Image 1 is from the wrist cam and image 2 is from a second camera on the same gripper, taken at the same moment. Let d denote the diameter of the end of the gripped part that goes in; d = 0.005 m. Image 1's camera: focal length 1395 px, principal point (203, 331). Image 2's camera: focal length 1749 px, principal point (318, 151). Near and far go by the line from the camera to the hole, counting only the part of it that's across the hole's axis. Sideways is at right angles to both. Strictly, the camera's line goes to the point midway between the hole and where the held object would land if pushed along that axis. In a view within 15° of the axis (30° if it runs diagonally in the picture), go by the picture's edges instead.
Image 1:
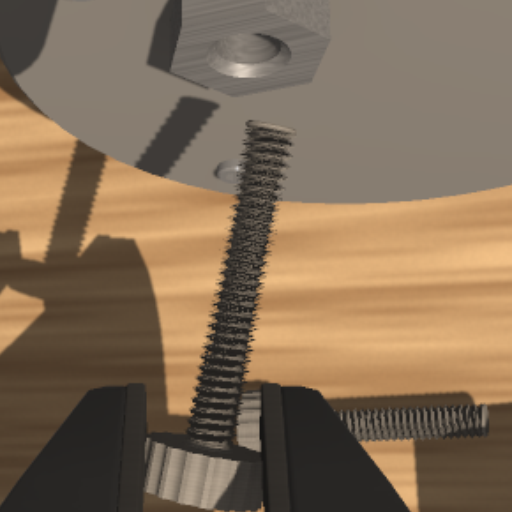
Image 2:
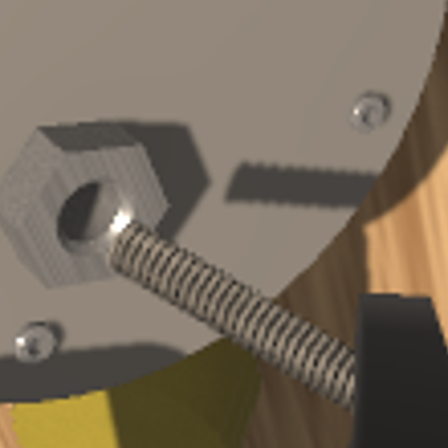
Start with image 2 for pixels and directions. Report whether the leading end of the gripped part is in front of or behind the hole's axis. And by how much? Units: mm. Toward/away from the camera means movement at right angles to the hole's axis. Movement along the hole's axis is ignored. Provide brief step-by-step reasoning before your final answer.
Image 2: tip at (123, 243), hole at (95, 217)
Image 1: tip at (271, 125), hole at (248, 56)
Let g be the gap along the axis, d the offset away from image 2's camera, and s the offset downward in image 2
s ≈ 0.1 mm
In image 2 it looks 3.4 mm out along the axis: 0.65 g + 0.76 d = 3.4
In image 1 it looks 2.1 mm across the axis (right is positive): -0.81 d - 0.59 s = 2.1
Solving: g = 8.3 mm, d = -2.7 mm
=> In front, 2.7 mm
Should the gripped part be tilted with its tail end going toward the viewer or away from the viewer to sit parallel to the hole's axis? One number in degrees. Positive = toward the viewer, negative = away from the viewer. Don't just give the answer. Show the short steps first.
If it were straight, the gripped part would be seen about 42° from end-on
It's seen about 66° from end-on
Its tail end leans 66 - 42 = 24° away from the viewer, so its tip points toward the viewer
=> 24
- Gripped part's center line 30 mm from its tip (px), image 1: (208, 442)
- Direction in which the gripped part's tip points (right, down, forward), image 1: [0.19, -0.98, -0.06]
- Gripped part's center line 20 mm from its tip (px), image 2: (307, 353)
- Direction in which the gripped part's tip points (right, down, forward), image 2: [-0.82, -0.45, 0.34]
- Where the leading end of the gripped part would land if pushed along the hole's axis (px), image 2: (78, 203)
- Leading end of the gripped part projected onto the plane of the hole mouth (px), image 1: (270, 46)
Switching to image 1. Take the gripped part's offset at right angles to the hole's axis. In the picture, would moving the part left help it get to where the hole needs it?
Yes
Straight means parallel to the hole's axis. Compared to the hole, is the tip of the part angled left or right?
Right.
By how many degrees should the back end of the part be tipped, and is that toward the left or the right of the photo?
12°, toward the right.
